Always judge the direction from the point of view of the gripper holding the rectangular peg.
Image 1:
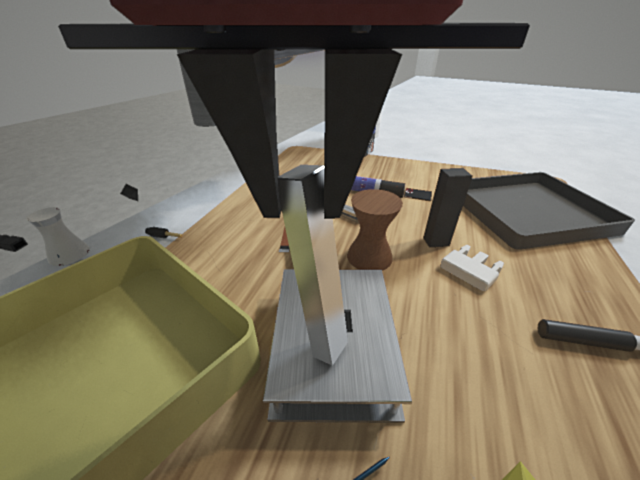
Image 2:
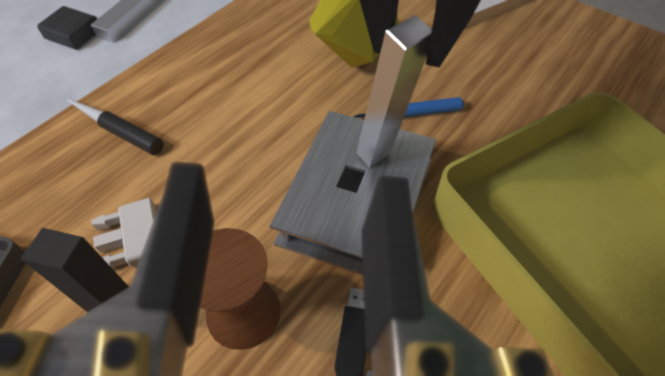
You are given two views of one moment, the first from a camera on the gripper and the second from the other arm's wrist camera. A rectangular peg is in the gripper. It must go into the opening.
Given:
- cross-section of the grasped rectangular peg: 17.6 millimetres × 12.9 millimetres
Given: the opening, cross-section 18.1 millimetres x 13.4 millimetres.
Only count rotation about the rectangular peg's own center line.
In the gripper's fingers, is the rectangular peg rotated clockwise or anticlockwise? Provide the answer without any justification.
clockwise
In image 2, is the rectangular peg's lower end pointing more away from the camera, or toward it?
away
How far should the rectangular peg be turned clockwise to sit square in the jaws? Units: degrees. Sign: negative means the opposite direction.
-32.0
